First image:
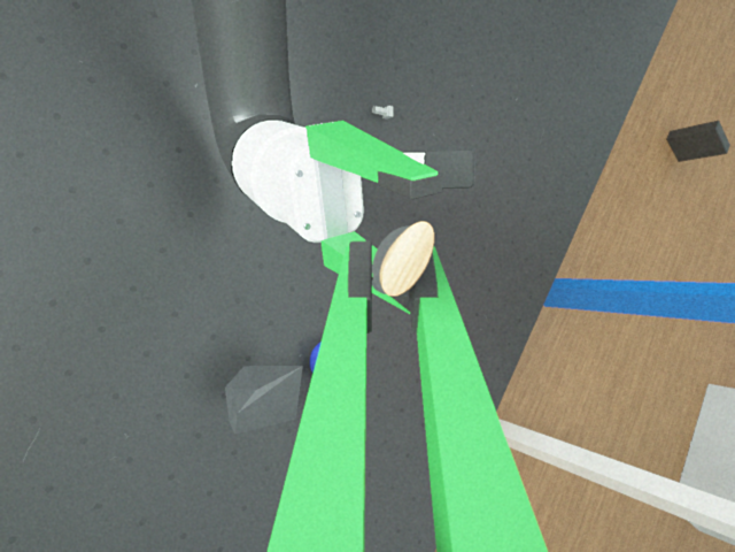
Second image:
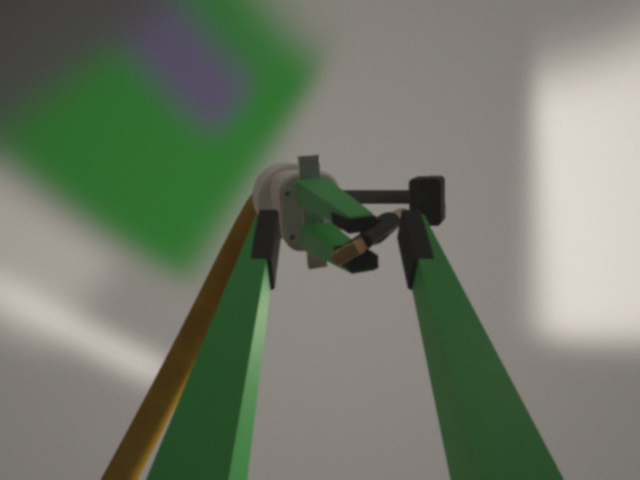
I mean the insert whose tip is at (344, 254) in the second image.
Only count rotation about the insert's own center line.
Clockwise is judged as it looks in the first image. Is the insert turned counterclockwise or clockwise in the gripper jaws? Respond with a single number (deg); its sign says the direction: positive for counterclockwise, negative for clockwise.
-29
